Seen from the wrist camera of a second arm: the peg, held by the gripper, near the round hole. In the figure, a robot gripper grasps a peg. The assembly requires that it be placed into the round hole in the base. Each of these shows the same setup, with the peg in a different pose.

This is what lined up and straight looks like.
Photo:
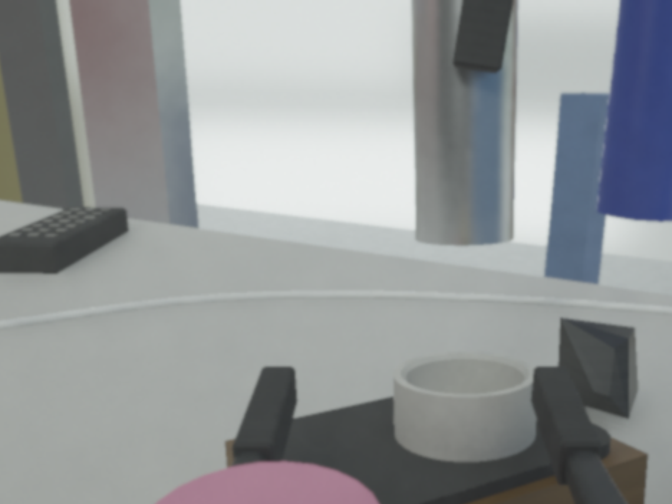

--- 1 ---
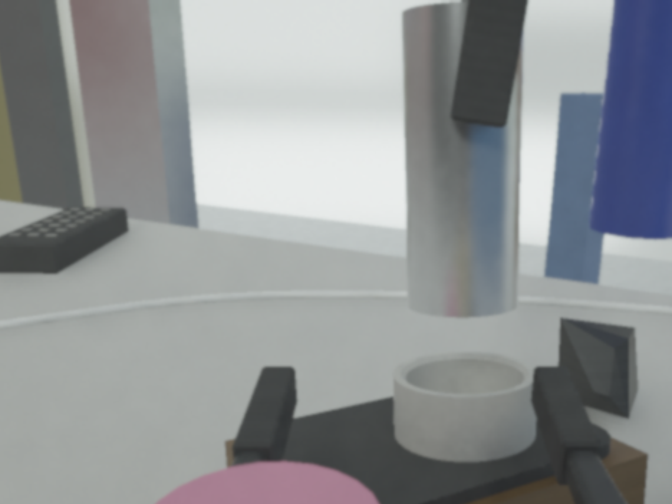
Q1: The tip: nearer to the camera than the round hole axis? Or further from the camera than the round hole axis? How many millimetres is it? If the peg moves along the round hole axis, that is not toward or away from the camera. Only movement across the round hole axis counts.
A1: Nearer, 17 mm
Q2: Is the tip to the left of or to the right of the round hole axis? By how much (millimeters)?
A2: 0 mm
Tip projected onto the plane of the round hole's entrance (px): [462, 403]
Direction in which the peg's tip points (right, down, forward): [0.02, 0.96, 0.28]

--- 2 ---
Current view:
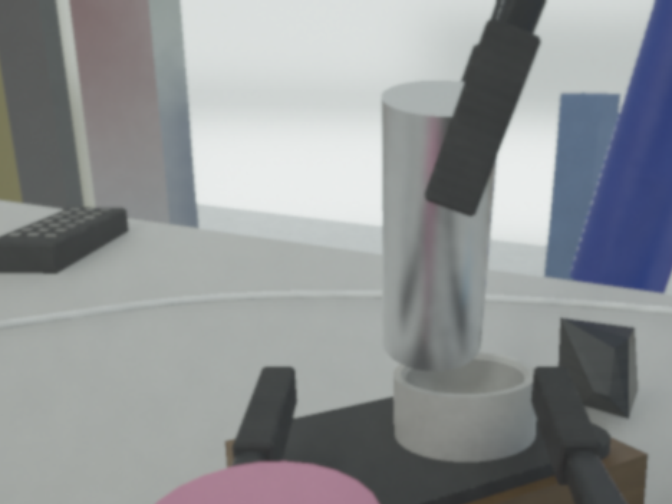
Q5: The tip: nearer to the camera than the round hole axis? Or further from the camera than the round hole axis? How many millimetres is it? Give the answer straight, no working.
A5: Nearer, 6 mm
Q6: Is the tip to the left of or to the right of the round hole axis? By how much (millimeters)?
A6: Left, 6 mm
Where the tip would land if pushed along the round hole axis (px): [432, 381]
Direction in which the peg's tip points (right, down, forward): [-0.02, 0.82, 0.57]

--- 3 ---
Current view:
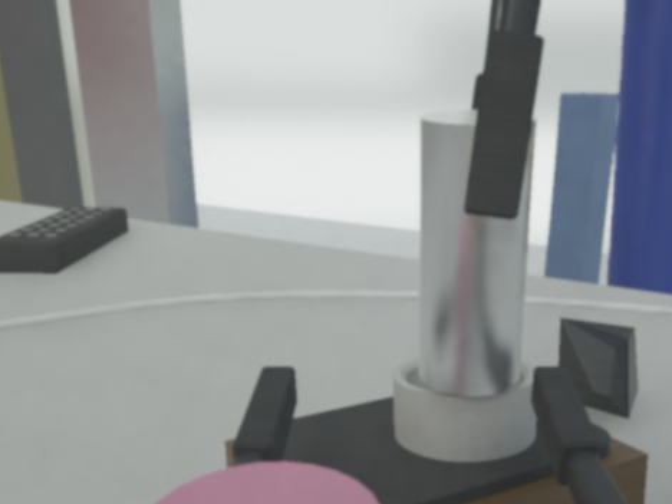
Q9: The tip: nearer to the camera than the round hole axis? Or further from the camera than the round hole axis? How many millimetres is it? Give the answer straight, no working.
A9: Nearer, 9 mm
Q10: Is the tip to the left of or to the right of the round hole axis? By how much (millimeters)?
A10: Right, 1 mm
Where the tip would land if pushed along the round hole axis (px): [468, 388]
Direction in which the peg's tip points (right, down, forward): [0.00, 0.91, 0.41]

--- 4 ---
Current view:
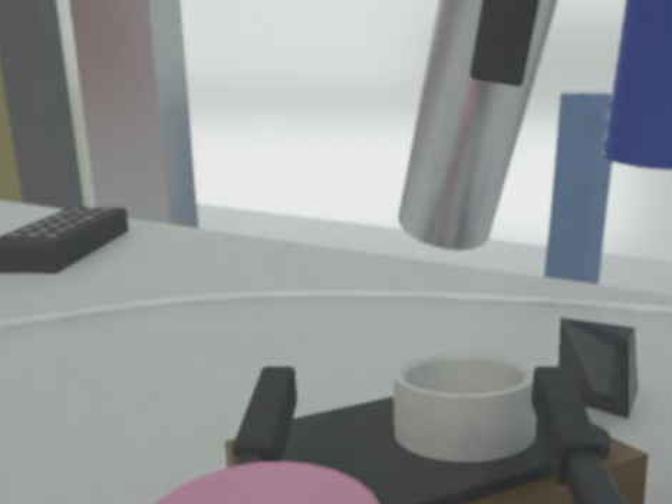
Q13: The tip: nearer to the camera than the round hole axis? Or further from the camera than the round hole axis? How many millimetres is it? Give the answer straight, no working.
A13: Further, 5 mm
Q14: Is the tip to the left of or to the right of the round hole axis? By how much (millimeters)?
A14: Left, 4 mm
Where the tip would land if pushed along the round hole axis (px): [445, 364]
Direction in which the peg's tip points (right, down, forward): [-0.18, 0.76, 0.62]

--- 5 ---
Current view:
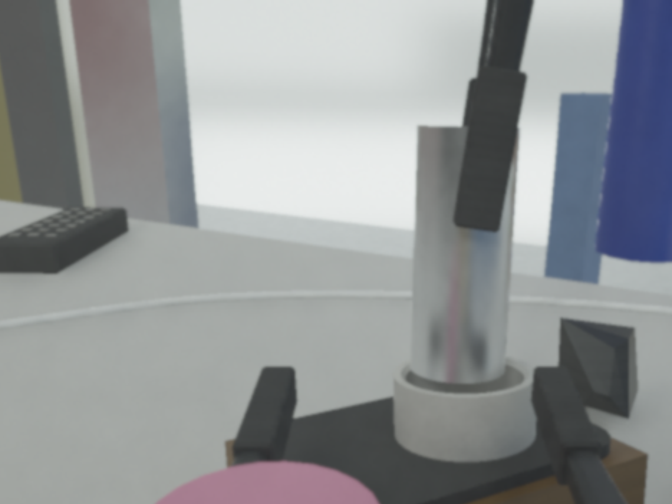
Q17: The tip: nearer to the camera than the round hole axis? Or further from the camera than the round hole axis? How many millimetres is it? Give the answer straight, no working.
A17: Nearer, 1 mm
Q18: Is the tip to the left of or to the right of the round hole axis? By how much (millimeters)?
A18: Left, 1 mm
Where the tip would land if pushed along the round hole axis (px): [457, 374]
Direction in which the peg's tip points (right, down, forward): [-0.03, 0.96, 0.28]

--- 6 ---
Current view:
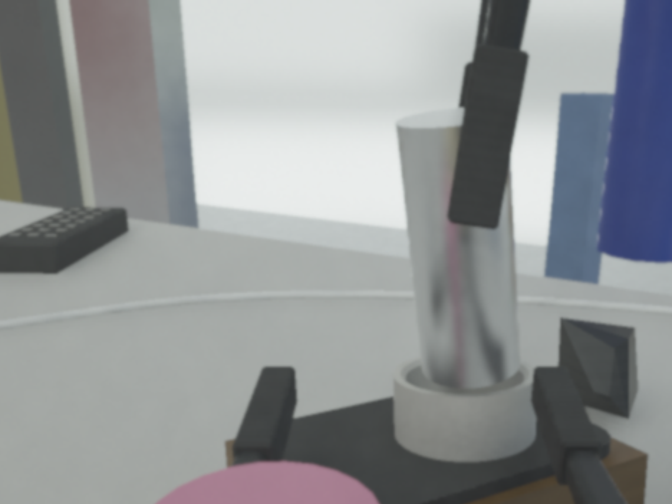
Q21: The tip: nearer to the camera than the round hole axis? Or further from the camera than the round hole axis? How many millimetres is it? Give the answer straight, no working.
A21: Nearer, 6 mm
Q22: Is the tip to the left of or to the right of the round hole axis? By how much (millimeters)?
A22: Right, 1 mm
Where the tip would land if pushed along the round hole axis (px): [470, 382]
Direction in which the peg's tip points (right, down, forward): [0.10, 0.90, 0.43]

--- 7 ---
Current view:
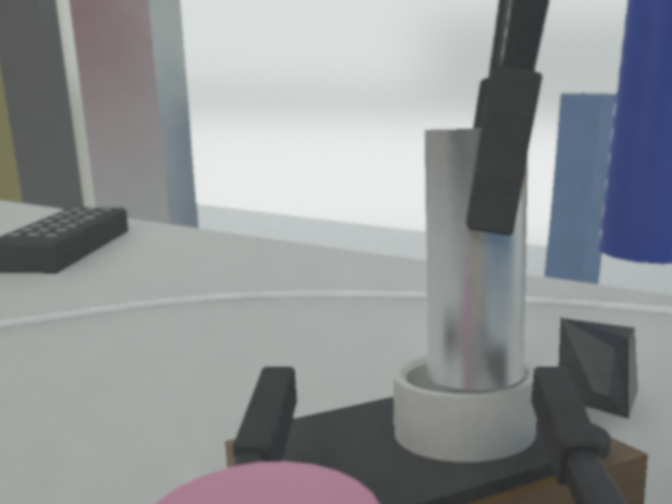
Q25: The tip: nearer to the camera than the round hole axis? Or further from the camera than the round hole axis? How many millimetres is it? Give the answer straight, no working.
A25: Nearer, 4 mm
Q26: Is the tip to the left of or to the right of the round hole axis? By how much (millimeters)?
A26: Right, 2 mm
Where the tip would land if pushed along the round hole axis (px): [475, 378]
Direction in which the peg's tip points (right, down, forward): [0.02, 0.96, 0.28]
